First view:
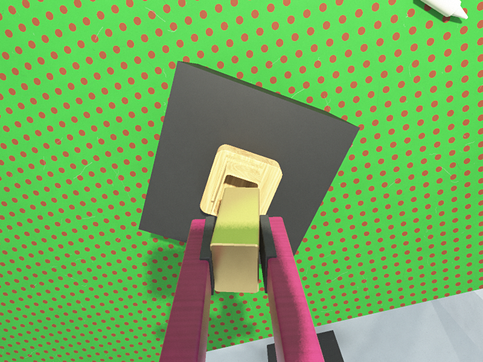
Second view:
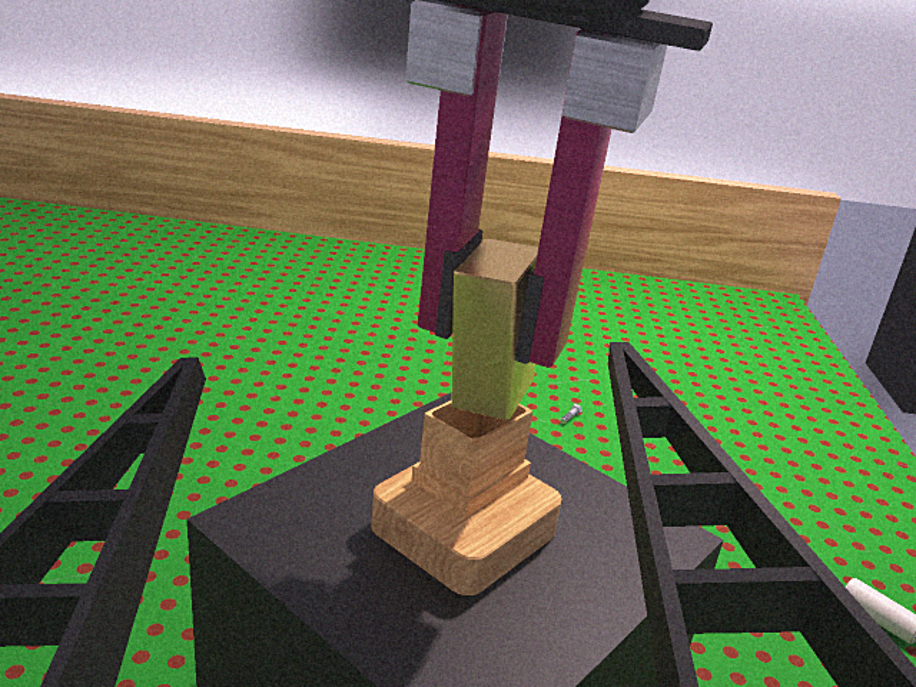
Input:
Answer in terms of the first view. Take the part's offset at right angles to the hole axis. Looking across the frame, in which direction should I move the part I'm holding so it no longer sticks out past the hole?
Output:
To the left.

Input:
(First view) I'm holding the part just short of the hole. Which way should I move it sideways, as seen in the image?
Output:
Left.

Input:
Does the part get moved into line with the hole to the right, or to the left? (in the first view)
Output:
left

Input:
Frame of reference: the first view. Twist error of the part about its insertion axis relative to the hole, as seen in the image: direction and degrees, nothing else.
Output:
counterclockwise 20°

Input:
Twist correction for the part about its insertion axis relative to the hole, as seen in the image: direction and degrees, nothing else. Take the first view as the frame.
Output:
clockwise 20°

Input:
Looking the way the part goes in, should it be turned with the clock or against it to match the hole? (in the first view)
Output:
With it

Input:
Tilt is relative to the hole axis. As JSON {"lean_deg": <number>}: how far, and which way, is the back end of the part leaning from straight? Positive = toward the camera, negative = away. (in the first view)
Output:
{"lean_deg": -5}

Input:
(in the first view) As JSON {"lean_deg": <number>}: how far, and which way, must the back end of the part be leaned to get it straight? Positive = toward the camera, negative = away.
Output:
{"lean_deg": 5}

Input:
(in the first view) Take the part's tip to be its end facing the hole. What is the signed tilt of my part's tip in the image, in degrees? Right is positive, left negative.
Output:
3°
